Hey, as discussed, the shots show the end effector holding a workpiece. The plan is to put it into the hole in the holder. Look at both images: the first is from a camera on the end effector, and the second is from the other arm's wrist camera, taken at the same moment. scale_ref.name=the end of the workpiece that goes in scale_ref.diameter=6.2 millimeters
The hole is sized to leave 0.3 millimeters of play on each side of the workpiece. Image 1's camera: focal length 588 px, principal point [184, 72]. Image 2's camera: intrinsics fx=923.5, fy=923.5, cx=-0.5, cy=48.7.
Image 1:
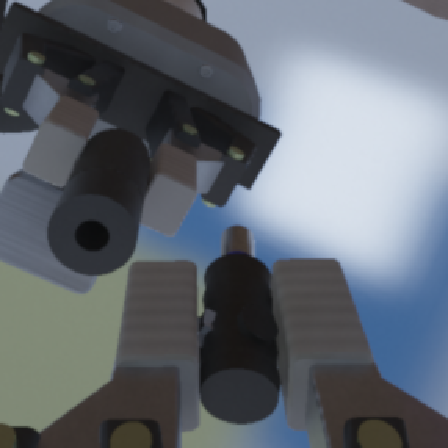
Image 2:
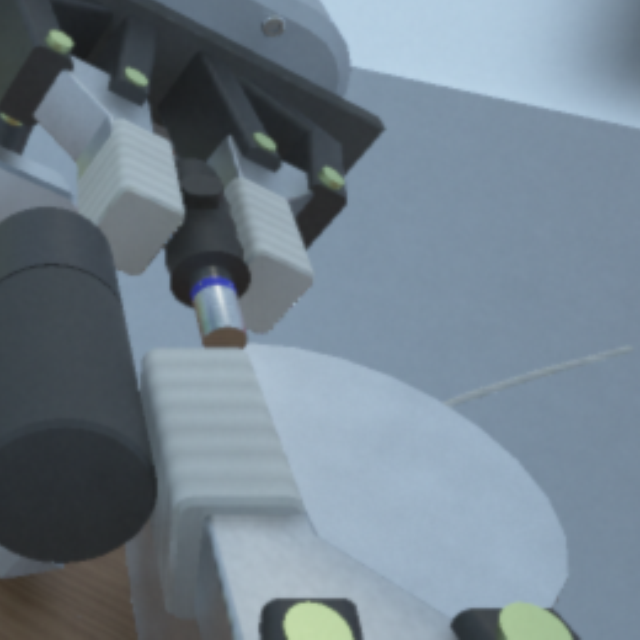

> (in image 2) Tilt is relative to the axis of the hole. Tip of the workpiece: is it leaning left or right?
Left.
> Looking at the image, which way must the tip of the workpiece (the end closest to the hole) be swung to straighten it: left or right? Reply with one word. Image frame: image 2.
right
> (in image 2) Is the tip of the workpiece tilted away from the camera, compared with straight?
Yes
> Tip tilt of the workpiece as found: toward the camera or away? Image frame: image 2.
As found, the tip is tilted 8.9° away from the camera.
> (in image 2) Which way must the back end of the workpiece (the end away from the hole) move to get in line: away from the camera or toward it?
Away from the camera
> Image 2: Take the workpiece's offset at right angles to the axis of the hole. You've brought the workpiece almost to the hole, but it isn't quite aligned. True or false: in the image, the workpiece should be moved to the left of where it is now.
True
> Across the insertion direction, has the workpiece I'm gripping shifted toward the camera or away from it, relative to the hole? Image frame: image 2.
It has shifted away from the camera.
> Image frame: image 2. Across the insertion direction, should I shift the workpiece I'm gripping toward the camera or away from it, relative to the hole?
I should shift it toward the camera.
